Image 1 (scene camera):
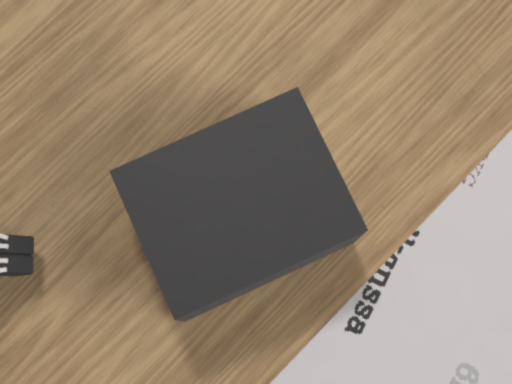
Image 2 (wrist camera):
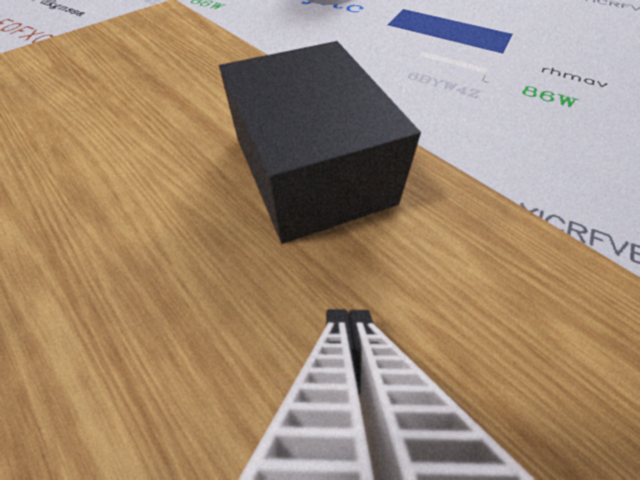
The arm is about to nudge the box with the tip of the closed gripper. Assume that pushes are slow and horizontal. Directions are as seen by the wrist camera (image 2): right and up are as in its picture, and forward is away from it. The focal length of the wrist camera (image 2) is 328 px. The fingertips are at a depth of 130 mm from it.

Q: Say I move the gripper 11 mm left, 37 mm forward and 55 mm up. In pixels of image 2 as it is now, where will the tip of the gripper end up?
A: (318, 201)

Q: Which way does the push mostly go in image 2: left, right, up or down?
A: up

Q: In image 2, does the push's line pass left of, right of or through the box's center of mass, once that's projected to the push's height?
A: Through it

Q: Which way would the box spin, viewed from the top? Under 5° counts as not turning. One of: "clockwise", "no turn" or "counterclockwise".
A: no turn

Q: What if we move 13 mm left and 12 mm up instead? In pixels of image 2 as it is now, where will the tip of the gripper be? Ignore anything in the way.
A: (313, 298)

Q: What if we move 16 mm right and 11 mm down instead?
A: (388, 355)
